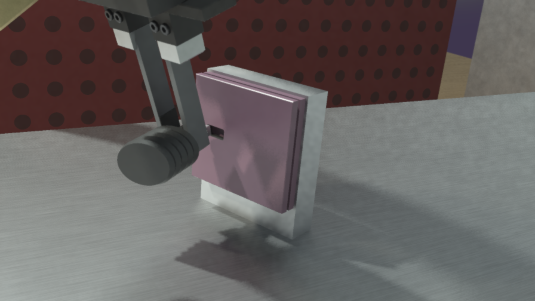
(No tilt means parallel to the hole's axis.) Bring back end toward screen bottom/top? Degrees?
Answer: Toward screen top, 10°
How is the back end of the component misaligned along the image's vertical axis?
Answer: Tilted down
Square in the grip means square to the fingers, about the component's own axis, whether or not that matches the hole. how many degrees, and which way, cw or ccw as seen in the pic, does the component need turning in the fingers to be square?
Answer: 11° cw
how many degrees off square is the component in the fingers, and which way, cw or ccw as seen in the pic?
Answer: 11° ccw
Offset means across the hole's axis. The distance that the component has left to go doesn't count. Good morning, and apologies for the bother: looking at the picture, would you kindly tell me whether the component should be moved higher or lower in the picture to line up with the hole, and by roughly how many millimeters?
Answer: Lower, by 3.6 mm
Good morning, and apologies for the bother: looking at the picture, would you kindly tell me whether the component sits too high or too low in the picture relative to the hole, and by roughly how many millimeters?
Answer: Too high, by 3.6 mm
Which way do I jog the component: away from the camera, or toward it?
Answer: toward
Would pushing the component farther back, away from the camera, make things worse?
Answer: Yes
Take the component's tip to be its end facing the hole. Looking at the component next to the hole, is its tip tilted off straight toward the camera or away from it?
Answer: Its tip is tilted off away from the camera.
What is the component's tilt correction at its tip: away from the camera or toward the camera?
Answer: The tip needs 11° toward the camera.
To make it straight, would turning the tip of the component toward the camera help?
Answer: Yes
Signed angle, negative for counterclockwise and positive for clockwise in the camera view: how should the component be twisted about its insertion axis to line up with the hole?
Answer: 12°
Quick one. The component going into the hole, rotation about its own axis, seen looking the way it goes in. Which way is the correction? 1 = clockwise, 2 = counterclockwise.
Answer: 1
